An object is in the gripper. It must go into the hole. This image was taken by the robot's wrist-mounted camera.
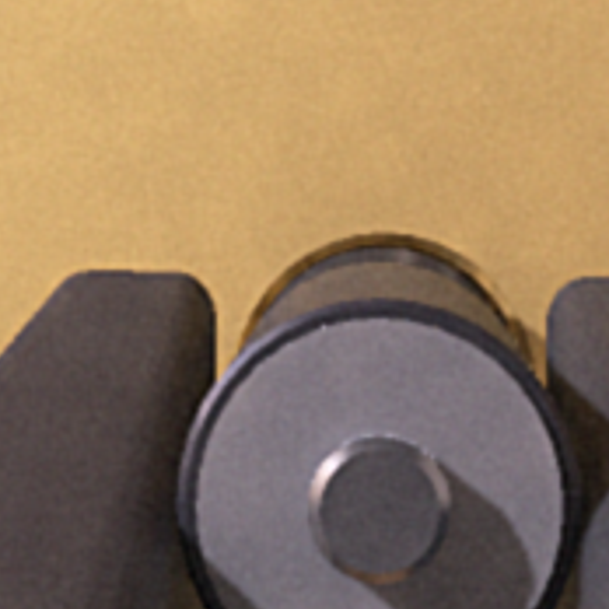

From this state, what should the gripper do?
It's lined up and straight, so slide it straight in.

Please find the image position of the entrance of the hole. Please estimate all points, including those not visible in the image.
[384, 386]

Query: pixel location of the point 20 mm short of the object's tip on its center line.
[380, 428]

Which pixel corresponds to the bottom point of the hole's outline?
[384, 531]

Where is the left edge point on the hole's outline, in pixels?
[243, 386]

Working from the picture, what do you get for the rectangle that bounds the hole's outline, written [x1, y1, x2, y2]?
[244, 245, 523, 530]

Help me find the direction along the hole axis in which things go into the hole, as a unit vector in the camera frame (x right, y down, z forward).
[0.00, 0.16, 0.99]

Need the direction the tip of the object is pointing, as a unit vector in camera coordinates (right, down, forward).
[0.00, 0.16, 0.99]

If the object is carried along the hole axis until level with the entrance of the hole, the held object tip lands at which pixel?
[380, 383]

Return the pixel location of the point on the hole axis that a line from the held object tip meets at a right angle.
[384, 389]
